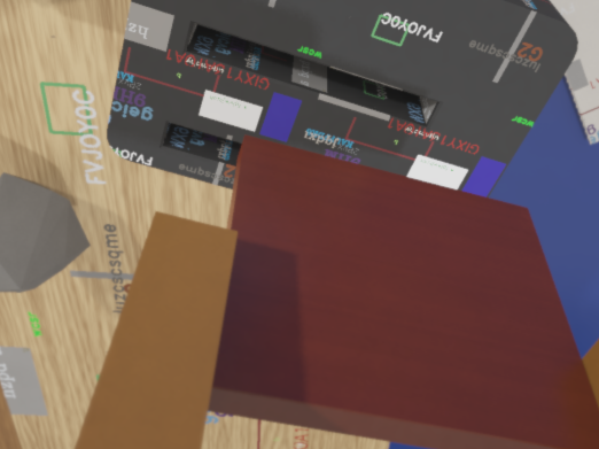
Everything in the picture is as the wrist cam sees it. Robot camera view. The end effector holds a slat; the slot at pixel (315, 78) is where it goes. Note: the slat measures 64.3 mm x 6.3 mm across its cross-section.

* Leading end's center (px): (387, 183)
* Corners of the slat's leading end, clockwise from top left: (244, 133), (527, 207), (513, 226), (237, 157)
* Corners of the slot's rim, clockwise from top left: (192, 24), (439, 103), (427, 128), (185, 52)
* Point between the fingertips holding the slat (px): (409, 316)
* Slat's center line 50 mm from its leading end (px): (412, 391)
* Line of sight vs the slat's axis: 40.9°
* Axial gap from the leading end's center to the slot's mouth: 37.3 mm
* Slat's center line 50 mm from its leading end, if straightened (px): (413, 373)
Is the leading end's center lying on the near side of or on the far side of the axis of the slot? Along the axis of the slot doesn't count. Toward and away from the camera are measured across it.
Far side
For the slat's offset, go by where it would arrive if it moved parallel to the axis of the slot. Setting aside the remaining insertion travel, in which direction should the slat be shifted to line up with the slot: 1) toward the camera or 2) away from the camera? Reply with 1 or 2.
1
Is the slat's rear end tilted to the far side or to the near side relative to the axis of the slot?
Far side
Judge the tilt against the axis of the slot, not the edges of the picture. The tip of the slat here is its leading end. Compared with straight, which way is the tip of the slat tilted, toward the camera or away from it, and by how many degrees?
Toward the camera, 5.1°
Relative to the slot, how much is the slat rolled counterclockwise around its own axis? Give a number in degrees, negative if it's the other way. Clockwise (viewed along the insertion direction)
1.1
